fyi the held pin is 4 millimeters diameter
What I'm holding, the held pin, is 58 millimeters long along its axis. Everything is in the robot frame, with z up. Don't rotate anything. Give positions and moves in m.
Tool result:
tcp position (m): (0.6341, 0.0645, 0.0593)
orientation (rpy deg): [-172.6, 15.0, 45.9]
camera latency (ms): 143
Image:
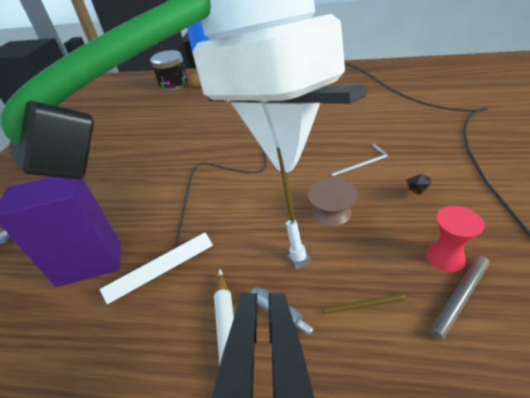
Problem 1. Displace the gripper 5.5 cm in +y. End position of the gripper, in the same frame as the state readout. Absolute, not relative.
(0.6341, 0.1195, 0.0593)
